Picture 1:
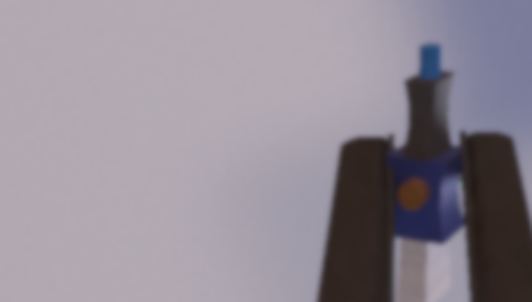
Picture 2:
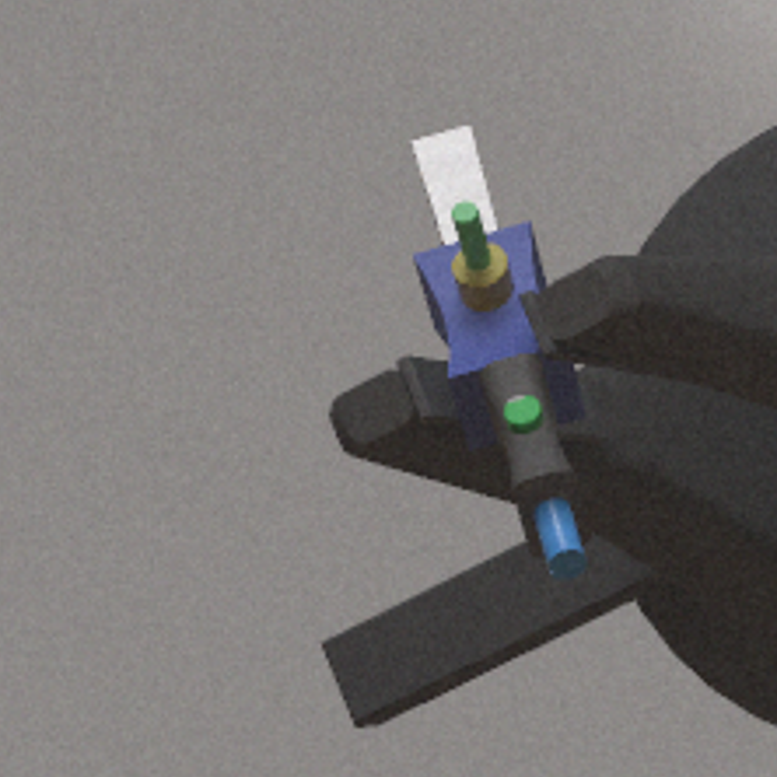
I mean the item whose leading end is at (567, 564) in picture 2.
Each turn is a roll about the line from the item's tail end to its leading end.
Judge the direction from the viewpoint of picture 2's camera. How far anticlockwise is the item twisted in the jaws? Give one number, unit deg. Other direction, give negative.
-23
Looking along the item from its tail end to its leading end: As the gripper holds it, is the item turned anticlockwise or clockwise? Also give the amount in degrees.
anticlockwise, 23°
